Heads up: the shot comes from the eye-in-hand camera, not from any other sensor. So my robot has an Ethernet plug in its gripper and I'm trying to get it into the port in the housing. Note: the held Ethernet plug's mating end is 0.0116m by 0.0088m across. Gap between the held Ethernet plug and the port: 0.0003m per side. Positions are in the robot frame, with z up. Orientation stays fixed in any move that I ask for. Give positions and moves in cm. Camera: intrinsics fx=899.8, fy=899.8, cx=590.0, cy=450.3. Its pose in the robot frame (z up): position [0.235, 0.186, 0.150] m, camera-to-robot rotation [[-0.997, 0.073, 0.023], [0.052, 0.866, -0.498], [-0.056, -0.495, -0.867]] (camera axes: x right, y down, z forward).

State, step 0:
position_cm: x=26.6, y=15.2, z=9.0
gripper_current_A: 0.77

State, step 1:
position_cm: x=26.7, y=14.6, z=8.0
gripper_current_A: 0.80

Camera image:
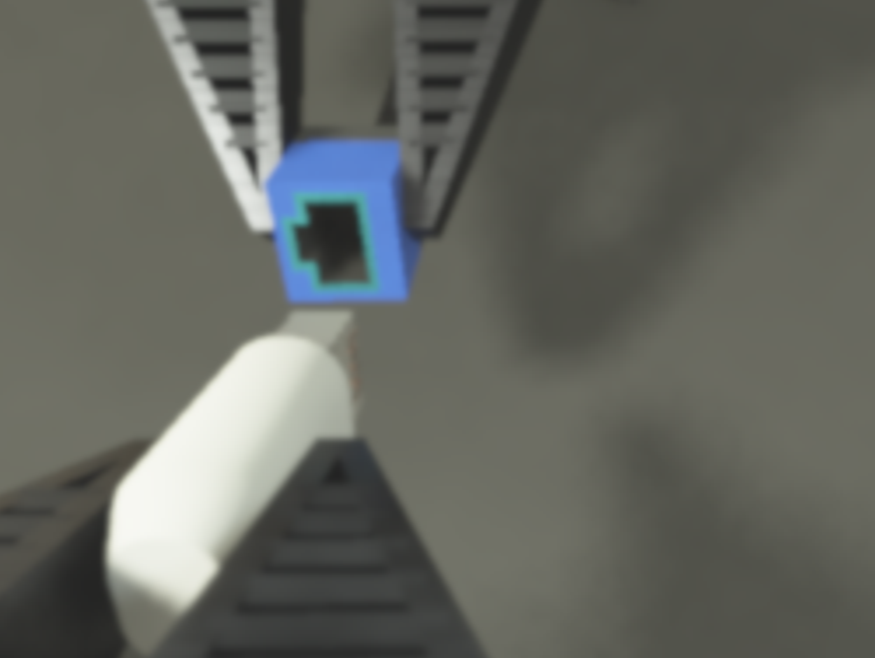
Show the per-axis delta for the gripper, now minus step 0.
x=0.1, y=-0.6, z=-1.0
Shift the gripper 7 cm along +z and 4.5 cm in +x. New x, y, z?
x=31.2, y=14.6, z=15.0
